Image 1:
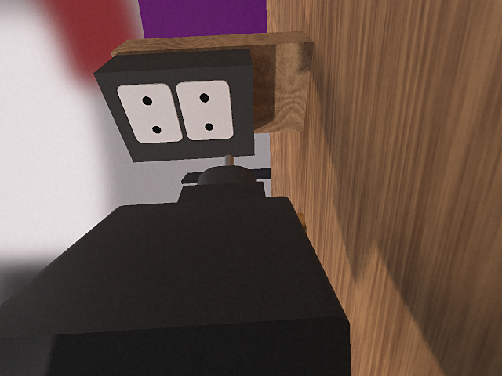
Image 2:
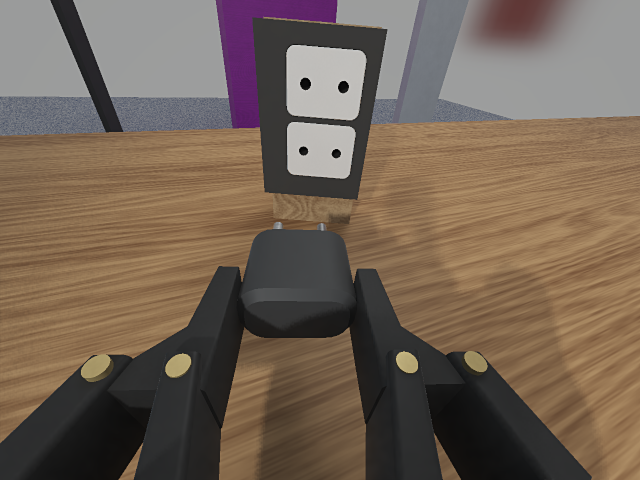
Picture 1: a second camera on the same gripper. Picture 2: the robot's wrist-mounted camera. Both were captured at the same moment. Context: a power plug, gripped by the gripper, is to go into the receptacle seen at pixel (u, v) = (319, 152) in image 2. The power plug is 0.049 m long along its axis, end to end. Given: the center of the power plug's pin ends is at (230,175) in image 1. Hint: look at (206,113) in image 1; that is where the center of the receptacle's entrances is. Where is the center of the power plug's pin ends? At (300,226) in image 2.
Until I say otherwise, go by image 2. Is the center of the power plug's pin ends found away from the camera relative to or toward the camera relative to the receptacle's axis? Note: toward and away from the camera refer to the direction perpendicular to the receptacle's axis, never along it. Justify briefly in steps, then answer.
Image 2: tip at (300,226), receptacle at (319,152)
Image 1: tip at (230,175), receptacle at (206,113)
Let g be the gap along the axis, d the offset away from image 2's camera, and s the offset to the right in image 2
s ≈ -4.2 mm
In image 2 it looks 31.9 mm out along the axis: 0.33 g + 0.94 d + 0.04 s = 31.9
In image 1 it looks 25.3 mm out along the axis: 0.45 g - 0.19 d - 0.87 s = 25.3
Solving: g = 54.4 mm, d = 15.0 mm
So: Away
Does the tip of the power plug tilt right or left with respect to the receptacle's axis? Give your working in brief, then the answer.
Tip at (300,226)
30 mm back along its center line: (298,274)
If it were straight, that would be at (291,274)
The difference has a component of 7.5 px right
At about 2.83 px/mm, that's 7.5 / 2.83 = 2.7 mm
Its back end leans asin(2.7 / 30) = 5° that way, so its tip points left
So: Left
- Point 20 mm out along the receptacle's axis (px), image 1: (203,129)
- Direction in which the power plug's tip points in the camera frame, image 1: [-0.05, -0.62, 0.79]
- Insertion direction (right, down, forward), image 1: [-0.05, -0.68, 0.73]
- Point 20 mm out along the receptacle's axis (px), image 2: (318,165)
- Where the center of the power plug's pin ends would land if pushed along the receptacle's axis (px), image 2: (309,175)
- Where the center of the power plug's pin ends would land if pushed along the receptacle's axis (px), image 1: (231,120)
